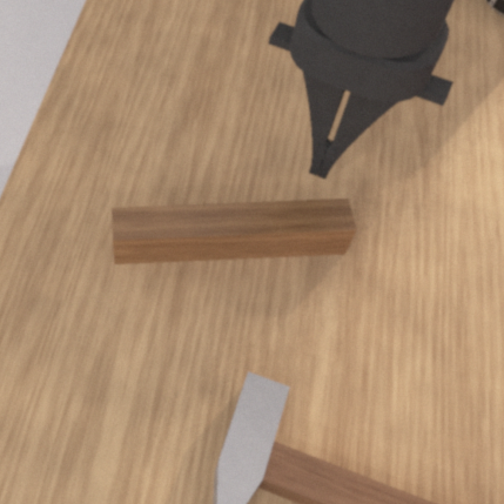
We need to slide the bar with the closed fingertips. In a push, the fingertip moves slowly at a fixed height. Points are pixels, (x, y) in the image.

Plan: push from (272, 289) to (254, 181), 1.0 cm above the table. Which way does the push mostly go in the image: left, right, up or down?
up

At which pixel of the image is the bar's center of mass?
(230, 231)

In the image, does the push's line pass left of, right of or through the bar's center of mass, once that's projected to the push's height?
Right of it

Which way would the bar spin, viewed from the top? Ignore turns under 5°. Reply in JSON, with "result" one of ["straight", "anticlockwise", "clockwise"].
{"result": "anticlockwise"}
